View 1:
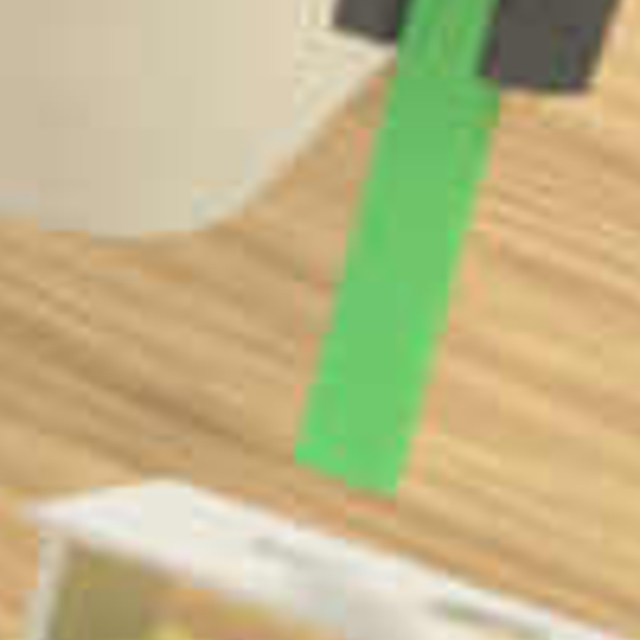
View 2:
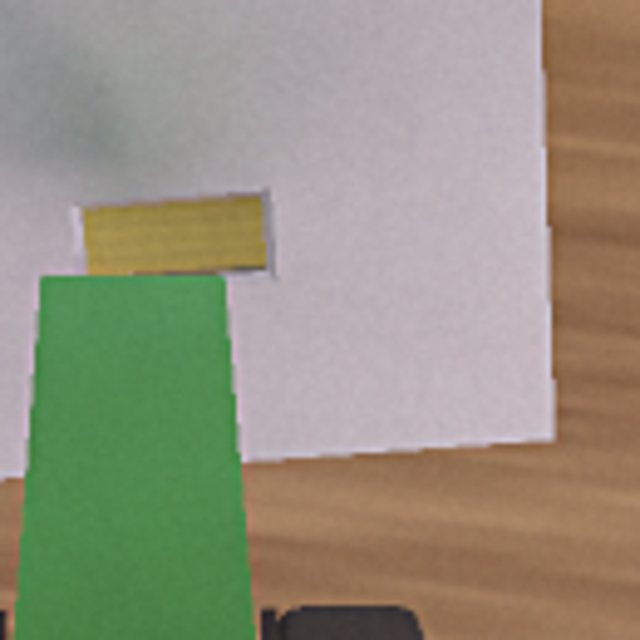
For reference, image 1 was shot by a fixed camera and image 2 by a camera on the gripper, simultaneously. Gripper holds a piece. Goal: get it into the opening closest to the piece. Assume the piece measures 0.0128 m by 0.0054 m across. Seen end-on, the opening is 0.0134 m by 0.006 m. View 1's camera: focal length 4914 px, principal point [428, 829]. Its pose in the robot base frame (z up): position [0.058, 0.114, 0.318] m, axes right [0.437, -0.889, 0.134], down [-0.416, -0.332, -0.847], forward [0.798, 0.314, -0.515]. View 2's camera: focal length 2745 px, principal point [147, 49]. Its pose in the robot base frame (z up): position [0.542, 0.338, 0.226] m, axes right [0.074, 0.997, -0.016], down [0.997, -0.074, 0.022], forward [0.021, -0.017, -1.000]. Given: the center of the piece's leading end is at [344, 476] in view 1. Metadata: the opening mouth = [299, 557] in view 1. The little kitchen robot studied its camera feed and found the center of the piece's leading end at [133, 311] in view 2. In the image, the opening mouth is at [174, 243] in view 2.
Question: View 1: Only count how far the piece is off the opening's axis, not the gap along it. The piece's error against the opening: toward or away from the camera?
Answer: Toward
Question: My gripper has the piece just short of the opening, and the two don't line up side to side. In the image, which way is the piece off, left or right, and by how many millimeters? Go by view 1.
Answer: Right, 3 mm
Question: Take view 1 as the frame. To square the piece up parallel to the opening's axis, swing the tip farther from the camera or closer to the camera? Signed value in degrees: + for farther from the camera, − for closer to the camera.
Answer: 0
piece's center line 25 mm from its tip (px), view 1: [395, 285]
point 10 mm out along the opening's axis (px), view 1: [319, 482]
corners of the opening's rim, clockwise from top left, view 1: [243, 543], [262, 539], [355, 572], [336, 576]
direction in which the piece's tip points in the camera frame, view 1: [-0.26, 0.93, 0.26]
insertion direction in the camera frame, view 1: [-0.26, 0.93, 0.26]
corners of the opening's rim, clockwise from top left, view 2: [80, 212], [262, 199], [267, 274], [87, 287]
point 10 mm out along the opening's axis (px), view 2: [176, 298]
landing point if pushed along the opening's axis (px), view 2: [132, 246]
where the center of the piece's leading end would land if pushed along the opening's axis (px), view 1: [320, 565]
